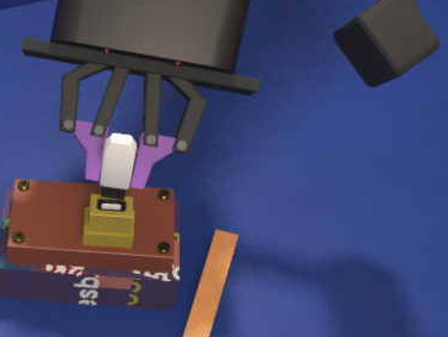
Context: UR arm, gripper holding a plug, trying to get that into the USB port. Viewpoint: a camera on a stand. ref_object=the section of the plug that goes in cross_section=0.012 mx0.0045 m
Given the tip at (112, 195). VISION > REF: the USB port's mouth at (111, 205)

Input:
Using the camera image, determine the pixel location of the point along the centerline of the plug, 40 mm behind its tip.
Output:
(120, 146)
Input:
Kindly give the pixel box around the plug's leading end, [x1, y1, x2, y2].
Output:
[100, 189, 125, 200]
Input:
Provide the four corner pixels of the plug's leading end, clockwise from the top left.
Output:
(101, 189), (125, 193), (124, 200), (100, 197)
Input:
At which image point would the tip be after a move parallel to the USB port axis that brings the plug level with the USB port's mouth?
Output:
(112, 199)
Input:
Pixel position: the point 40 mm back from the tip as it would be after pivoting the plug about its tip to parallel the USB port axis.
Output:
(121, 138)
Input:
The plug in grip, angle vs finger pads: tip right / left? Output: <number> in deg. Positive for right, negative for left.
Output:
3.5
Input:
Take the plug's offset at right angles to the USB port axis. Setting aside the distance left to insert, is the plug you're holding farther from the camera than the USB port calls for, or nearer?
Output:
Farther
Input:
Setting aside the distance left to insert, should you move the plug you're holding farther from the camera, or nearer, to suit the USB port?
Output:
Nearer
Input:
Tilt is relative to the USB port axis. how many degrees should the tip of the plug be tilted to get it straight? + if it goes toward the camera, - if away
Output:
+6.8°
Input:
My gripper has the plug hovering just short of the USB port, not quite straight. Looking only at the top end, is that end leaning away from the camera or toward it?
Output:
Toward the camera.
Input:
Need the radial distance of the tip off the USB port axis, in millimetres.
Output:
3.8 mm
